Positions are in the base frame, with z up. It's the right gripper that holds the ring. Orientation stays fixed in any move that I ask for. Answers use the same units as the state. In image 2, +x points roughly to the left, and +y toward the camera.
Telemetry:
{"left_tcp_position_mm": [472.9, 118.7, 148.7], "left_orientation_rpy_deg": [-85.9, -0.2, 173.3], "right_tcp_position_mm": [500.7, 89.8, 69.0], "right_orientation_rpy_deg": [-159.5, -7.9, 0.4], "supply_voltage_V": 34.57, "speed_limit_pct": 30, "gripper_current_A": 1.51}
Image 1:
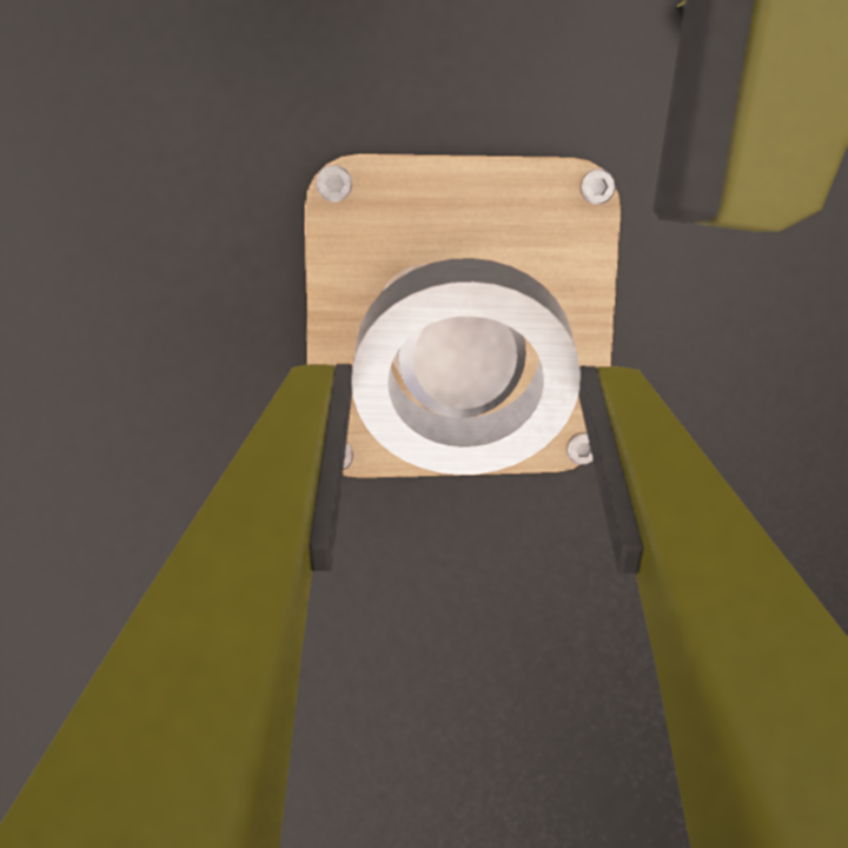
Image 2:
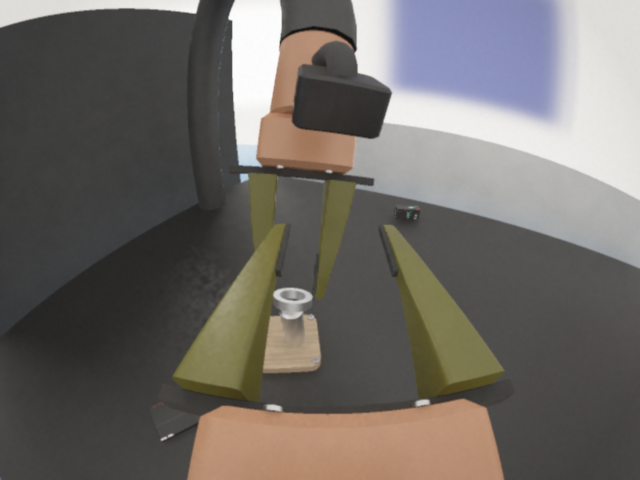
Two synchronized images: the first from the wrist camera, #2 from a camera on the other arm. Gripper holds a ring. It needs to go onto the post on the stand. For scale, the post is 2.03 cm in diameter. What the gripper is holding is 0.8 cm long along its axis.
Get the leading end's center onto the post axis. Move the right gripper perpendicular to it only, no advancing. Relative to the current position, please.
[1.6, -1.7, 0.0]
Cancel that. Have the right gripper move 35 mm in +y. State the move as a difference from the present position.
[0.0, 35.0, 0.0]
